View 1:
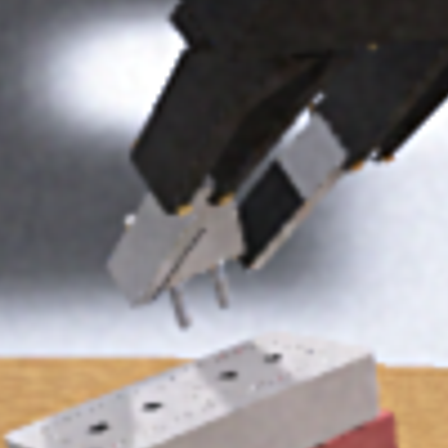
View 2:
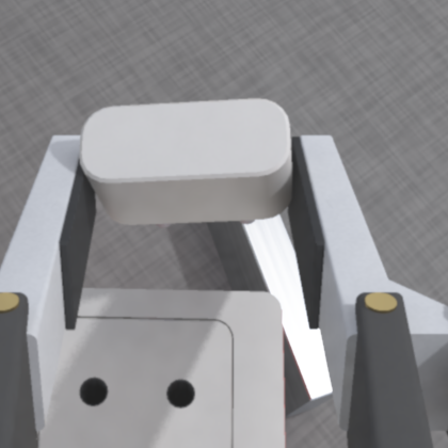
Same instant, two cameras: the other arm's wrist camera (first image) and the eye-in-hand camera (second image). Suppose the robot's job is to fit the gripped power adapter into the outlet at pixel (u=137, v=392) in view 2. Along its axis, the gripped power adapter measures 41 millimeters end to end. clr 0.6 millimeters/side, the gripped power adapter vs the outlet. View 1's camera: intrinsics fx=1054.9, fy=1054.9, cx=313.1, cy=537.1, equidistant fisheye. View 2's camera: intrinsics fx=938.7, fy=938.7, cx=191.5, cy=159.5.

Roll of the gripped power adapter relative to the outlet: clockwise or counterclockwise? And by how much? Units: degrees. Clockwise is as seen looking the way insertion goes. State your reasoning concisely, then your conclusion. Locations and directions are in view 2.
Across its tip, its midline runs from (155, 220) to (256, 215)
Matched to the outlet, that would run from (155, 219) to (256, 216)
So it's rolled about 1° counterclockwise
=> Counterclockwise, 1 degree
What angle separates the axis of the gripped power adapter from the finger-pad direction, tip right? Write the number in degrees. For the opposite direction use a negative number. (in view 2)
+7
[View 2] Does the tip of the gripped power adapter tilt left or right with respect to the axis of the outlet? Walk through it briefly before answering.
Tip at (205, 218)
30 mm back along its center line: (190, 163)
If it were straight, that would be at (207, 162)
The difference has a component of 17.2 px left
At about 5.04 px/mm, that's 17.2 / 5.04 = 3.4 mm
Its back end leans asin(3.4 / 30) = 7° that way, so its tip points right
=> Right
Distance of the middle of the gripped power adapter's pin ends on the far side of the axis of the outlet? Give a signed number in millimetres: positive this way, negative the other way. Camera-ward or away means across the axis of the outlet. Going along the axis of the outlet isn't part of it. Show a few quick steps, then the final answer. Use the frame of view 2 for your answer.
View 2: tip at (205, 218), outlet at (137, 392)
View 1: tip at (205, 316), outlet at (250, 366)
Let g be the gap along the axis, d the offset away from view 2's camera, and s the offset to the right in view 2
s ≈ 17.8 mm
In view 2 it looks 32.7 mm out along the axis: 0.2 g + 0.96 d - 0.21 s = 32.7
In view 1 it looks 19.3 mm out along the axis: 0.95 g + 0.22 d + 0.21 s = 19.3
Solving: g = 8.0 mm, d = 36.3 mm
=> +36.3
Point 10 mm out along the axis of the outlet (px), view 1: (246, 336)
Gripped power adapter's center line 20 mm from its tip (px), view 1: (192, 262)
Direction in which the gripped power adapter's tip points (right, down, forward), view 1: [0.18, 0.83, 0.53]
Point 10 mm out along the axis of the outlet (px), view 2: (134, 383)
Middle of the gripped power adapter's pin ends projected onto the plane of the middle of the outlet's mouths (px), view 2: (205, 230)
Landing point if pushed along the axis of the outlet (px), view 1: (209, 338)
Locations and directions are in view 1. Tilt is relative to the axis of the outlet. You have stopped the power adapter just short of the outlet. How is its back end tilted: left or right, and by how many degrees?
Left, 5°
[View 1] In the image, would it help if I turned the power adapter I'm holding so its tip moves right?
No
